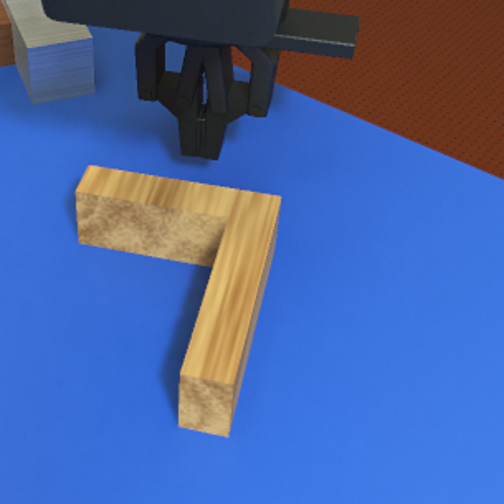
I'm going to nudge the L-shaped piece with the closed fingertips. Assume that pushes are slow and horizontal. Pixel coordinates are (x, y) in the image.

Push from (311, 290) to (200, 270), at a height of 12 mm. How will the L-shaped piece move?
It slides along with almost no turn.
